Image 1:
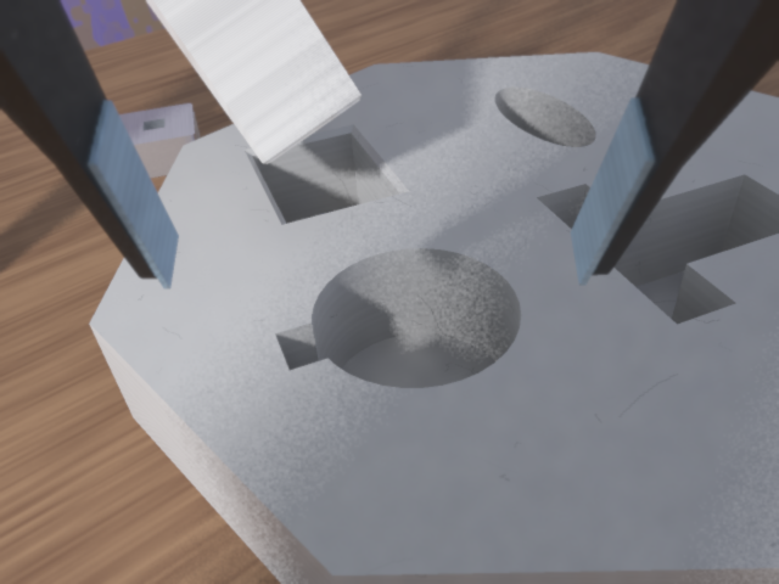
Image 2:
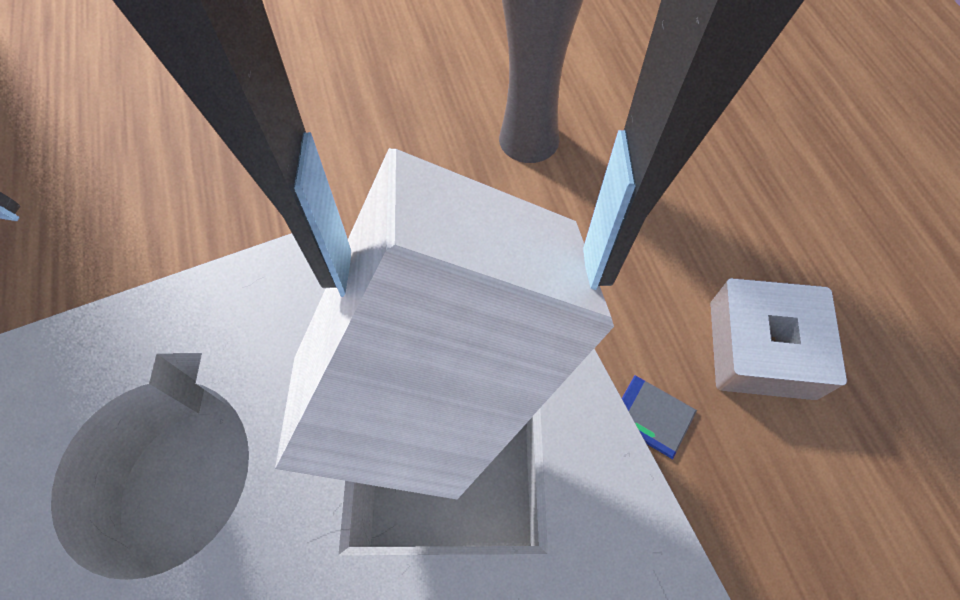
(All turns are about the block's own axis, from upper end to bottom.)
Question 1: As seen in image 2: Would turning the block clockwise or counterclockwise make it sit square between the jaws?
Clockwise
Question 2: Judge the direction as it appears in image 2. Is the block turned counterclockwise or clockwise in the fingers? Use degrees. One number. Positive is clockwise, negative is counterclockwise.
-5
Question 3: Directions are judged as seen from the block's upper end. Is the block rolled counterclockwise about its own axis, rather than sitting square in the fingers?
Yes
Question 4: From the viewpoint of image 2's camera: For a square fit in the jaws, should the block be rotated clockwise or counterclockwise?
Clockwise
